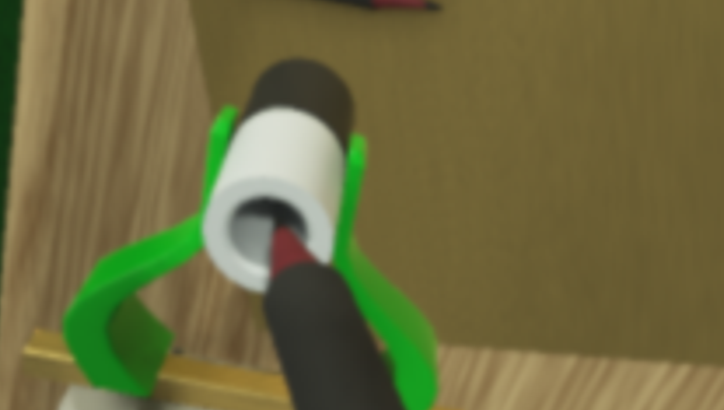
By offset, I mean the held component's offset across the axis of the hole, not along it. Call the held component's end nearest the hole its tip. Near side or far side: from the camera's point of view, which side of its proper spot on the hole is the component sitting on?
Near side

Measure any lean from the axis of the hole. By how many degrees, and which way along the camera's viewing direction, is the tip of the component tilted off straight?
9° away from the camera

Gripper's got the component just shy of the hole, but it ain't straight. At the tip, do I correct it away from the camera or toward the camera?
Toward

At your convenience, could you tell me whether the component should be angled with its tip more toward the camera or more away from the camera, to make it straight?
Toward

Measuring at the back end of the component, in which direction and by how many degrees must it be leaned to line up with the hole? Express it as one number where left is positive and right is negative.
+14°

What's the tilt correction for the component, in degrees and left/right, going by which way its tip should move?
14° right

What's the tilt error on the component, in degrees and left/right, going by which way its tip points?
14° left
